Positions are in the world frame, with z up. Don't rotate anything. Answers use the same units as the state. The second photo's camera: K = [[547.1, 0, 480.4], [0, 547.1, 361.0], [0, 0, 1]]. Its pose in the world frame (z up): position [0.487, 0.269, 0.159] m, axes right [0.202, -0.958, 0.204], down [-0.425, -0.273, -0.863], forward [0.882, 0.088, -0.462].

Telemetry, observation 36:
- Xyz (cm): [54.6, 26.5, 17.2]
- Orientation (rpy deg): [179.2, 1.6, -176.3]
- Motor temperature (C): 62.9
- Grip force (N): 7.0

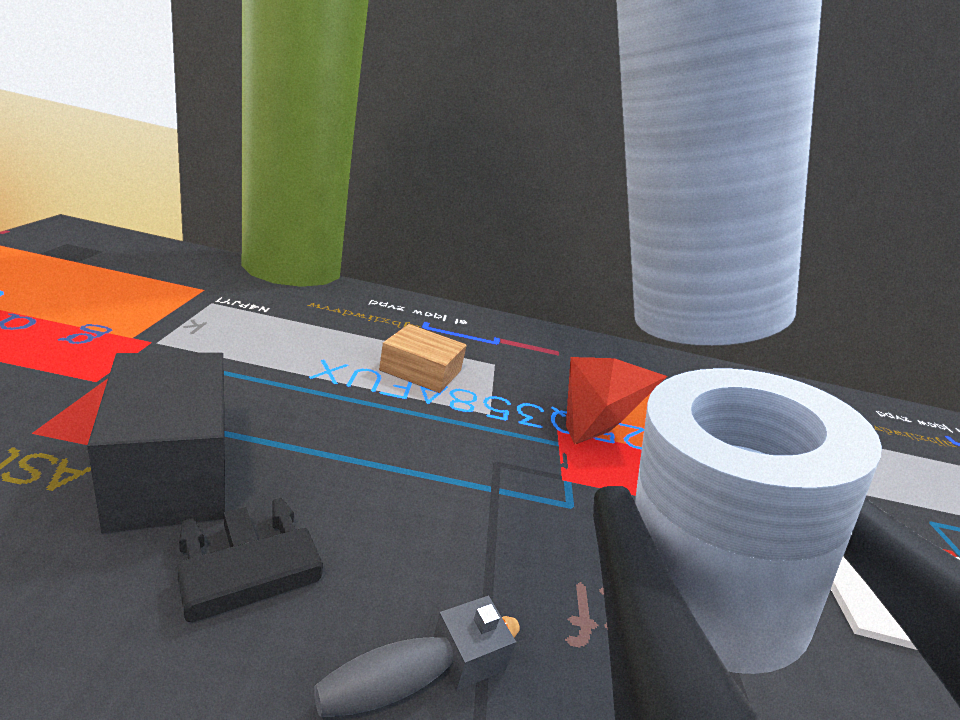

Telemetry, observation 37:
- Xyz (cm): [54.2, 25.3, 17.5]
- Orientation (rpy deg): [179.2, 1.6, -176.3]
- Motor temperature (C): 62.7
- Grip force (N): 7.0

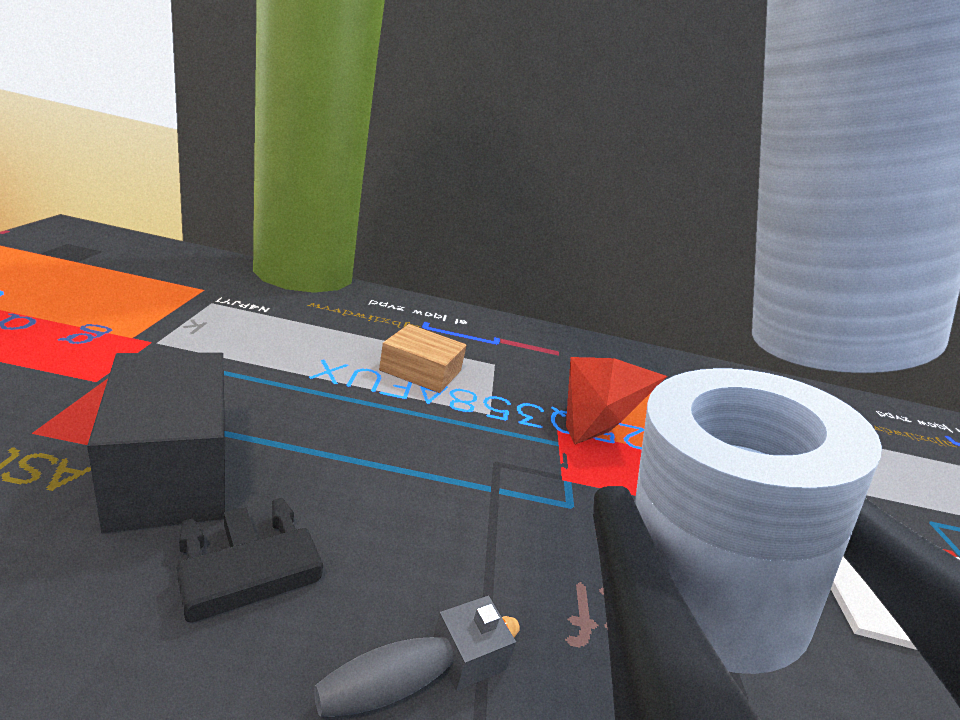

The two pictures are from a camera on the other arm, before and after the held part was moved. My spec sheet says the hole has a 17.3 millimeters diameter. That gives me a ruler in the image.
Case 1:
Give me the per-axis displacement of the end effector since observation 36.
[-0.4, -1.2, 0.3]
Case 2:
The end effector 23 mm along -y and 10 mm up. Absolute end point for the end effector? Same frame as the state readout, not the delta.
[54.2, 23.0, 18.5]
